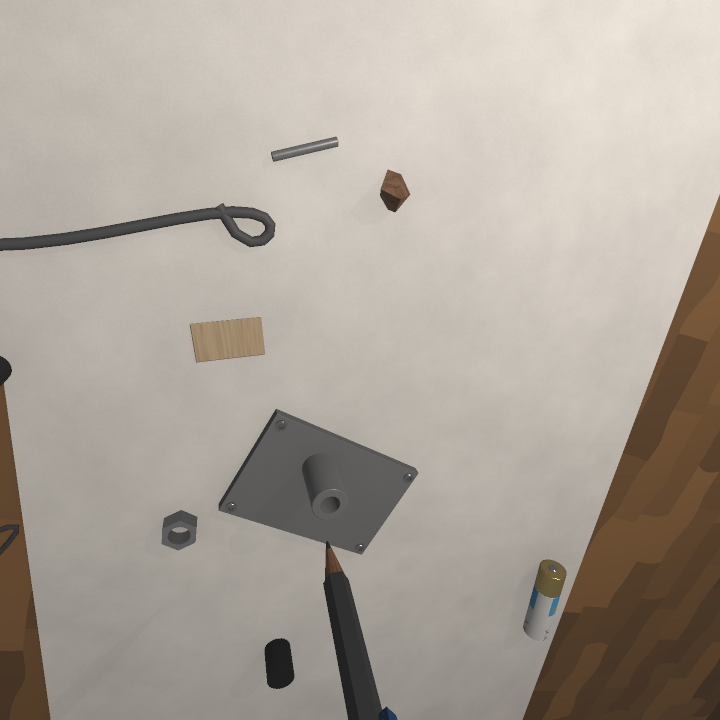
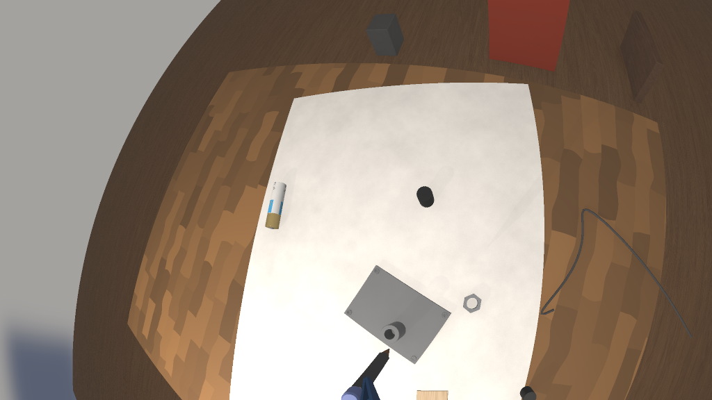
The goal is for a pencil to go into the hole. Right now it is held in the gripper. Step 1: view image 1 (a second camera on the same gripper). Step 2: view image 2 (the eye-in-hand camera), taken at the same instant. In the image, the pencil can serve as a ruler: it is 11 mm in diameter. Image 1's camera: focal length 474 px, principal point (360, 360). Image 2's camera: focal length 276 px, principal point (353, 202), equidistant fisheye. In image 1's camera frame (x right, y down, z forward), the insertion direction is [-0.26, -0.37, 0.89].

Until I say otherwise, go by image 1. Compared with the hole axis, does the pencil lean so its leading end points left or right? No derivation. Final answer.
right

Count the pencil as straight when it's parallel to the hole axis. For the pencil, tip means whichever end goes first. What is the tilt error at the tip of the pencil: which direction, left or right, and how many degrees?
Right, 2°

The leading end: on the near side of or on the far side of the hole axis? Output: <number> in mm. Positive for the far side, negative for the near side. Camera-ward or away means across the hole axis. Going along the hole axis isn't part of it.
-10.2

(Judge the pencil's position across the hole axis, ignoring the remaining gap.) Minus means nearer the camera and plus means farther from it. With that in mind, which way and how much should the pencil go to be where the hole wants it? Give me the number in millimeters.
+10.2 mm

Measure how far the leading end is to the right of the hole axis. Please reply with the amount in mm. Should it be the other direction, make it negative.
-6.8

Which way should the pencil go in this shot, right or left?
It should go right.

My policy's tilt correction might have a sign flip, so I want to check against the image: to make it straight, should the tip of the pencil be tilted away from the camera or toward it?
The tip should be tilted toward the camera.

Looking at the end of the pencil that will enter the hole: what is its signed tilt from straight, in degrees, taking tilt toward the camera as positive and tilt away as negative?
-6°

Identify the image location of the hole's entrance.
(330, 505)

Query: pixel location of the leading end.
(327, 542)

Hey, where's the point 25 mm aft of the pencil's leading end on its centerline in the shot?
(335, 579)

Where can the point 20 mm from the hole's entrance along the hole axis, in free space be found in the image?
(338, 529)

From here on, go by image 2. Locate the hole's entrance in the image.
(389, 334)

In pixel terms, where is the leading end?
(389, 349)

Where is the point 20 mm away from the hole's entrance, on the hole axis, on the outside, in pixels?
(384, 337)

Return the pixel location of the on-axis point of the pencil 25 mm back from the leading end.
(383, 357)

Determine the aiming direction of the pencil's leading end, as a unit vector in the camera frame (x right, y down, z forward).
[0.31, 0.22, 0.92]

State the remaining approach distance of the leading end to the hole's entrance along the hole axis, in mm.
36.0 mm

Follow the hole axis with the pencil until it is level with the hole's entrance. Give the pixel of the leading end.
(397, 342)

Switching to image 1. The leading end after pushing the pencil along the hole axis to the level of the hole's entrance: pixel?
(314, 494)

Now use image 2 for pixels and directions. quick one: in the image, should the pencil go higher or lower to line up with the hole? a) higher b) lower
a

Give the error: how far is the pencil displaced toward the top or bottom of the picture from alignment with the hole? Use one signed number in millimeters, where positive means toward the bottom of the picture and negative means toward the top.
+9.0 mm
